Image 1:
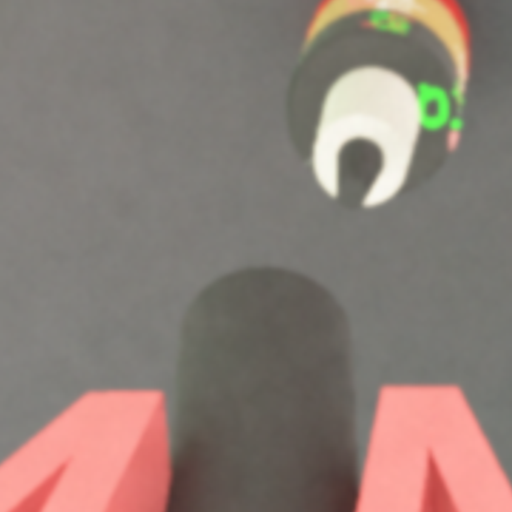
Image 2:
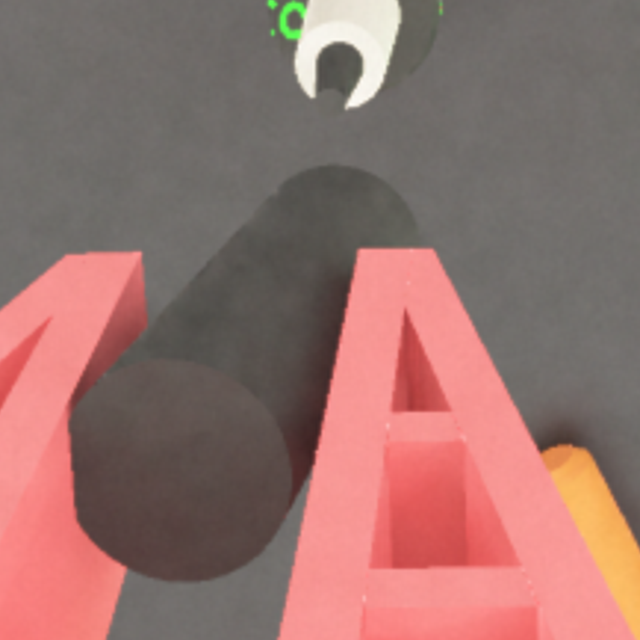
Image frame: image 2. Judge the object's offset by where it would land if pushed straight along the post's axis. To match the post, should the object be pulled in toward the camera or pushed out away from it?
Pushed out
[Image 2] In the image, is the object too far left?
No
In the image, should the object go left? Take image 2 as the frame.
Yes
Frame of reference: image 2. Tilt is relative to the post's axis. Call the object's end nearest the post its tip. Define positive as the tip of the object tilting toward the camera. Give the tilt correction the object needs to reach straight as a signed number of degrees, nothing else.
6
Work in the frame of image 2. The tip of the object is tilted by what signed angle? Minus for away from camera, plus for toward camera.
-6°
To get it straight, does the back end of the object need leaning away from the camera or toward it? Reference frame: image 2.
Away from the camera
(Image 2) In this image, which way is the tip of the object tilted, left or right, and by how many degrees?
Right, 7 degrees
